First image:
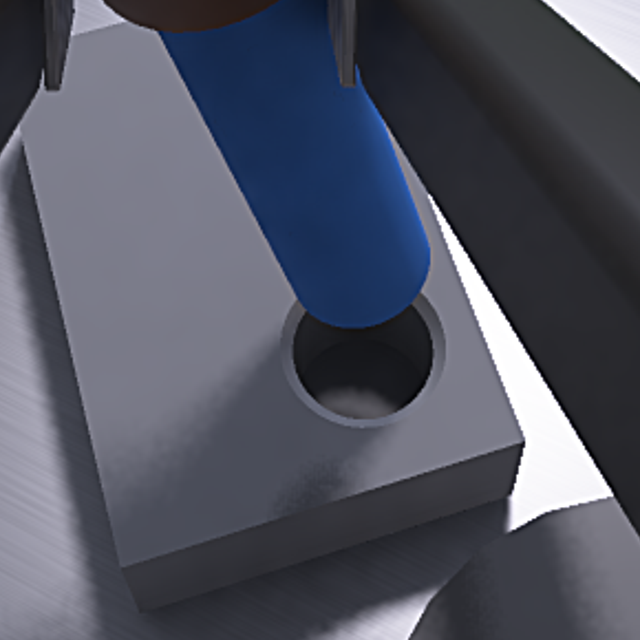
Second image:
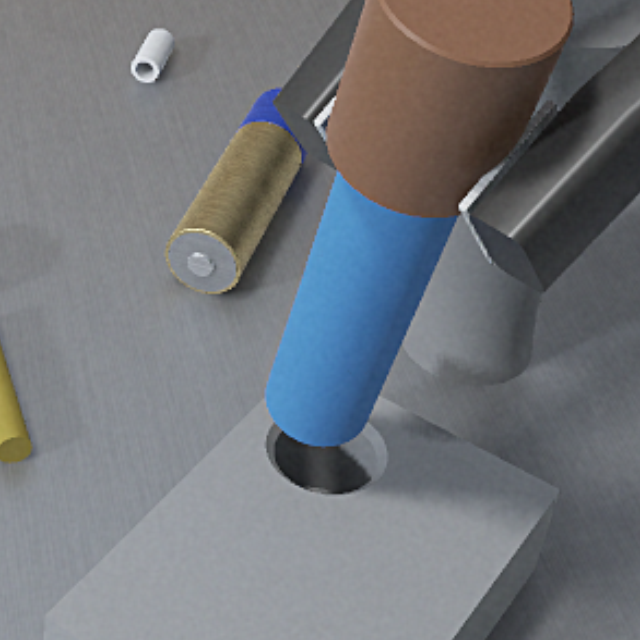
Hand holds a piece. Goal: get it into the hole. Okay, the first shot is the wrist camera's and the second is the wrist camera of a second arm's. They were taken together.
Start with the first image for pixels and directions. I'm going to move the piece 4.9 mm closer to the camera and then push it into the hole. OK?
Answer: Not yet. Tilt the piece's rear end 13 degrees right and 4 degrees closer to the camera, pivoting on its leading end. Then make that move, and guide it straight in.
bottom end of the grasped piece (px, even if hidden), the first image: [362, 269]
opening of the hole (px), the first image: [362, 345]
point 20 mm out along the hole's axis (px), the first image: [363, 284]
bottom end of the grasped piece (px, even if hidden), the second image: [315, 406]
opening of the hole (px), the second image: [326, 449]
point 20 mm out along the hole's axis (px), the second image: [340, 371]
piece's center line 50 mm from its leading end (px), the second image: [381, 235]
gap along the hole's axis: 13.9 mm
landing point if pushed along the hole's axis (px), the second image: [306, 459]
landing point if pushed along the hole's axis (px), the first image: [362, 311]
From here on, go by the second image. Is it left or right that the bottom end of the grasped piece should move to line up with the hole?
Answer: right
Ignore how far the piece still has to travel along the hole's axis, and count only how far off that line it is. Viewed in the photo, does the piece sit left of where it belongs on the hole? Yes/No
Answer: Yes
